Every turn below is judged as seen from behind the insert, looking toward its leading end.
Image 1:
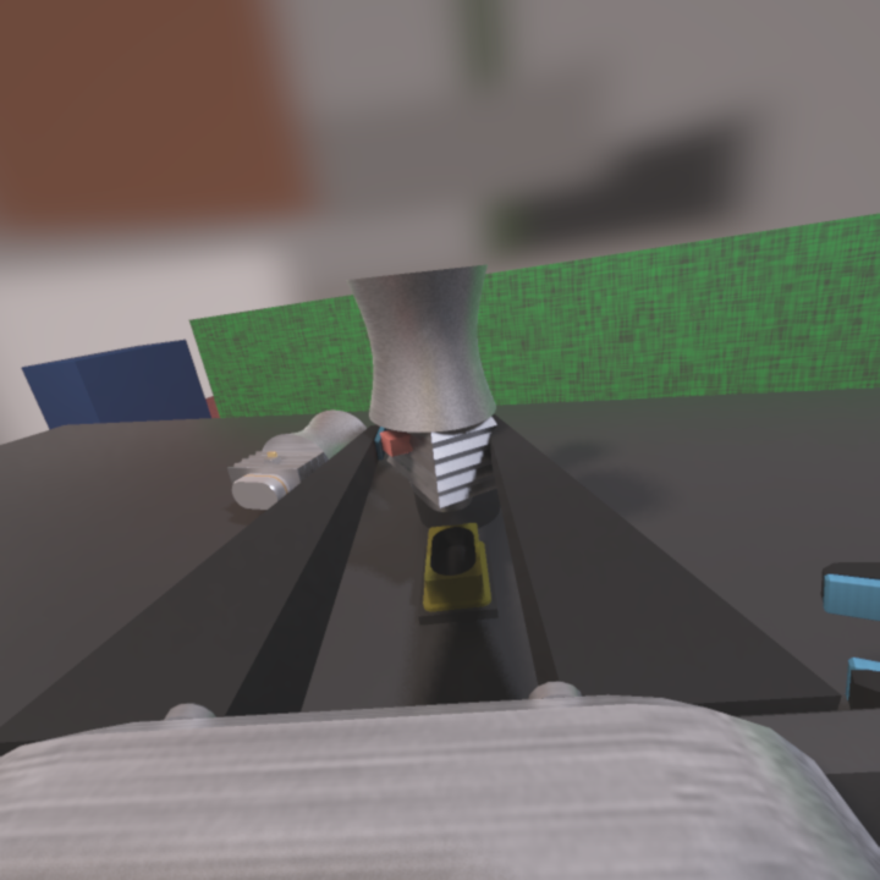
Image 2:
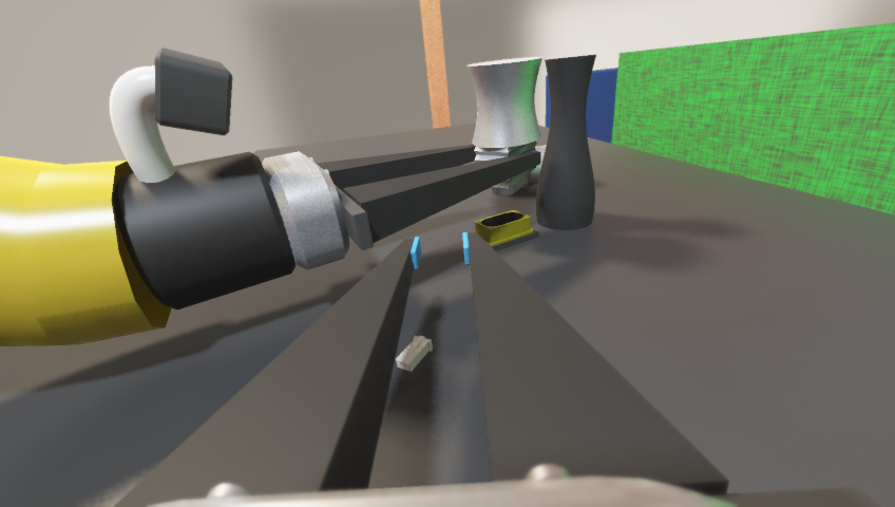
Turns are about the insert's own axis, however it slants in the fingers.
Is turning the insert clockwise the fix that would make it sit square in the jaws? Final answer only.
yes
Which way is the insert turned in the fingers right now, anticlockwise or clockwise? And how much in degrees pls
anticlockwise, 28°
